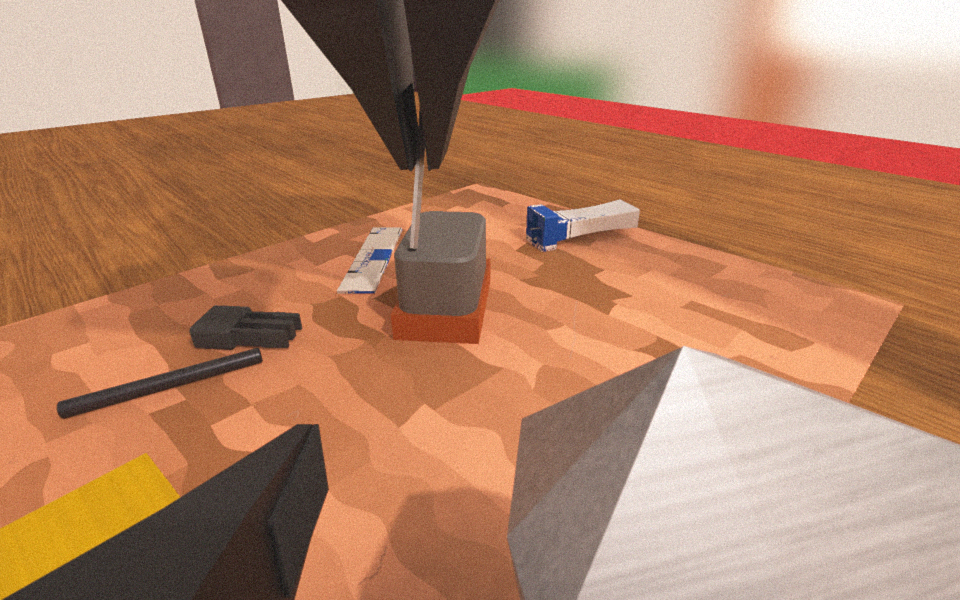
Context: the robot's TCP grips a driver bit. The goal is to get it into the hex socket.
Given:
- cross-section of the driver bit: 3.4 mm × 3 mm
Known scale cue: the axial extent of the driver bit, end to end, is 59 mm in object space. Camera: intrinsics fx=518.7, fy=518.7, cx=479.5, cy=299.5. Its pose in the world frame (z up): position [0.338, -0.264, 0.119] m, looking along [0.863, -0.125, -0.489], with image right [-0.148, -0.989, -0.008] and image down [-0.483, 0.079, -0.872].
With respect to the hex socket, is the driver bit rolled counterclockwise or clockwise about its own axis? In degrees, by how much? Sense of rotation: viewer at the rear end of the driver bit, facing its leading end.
Can't tell exactly from this view: somewhere between 5.0 degrees clockwise and 48.0 degrees counterclockwise. I'd look again from closer, or from another side.
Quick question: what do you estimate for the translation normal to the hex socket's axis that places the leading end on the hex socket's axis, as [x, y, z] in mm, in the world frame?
[1.9, 0.9, 0.0]
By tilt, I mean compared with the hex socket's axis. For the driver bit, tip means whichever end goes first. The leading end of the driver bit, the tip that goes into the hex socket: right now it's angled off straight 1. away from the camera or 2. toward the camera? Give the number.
2
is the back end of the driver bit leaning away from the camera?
yes
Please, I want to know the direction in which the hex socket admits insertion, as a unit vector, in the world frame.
[0.00, 0.00, -1.00]
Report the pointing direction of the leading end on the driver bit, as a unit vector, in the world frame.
[-0.14, 0.14, -0.98]
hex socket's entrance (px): [411, 249]
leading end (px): [413, 247]
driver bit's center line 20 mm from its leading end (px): [417, 196]
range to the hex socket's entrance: 20.7 cm
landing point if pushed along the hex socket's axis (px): [414, 251]
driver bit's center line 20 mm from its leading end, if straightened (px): [410, 198]
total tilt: 11.7 degrees
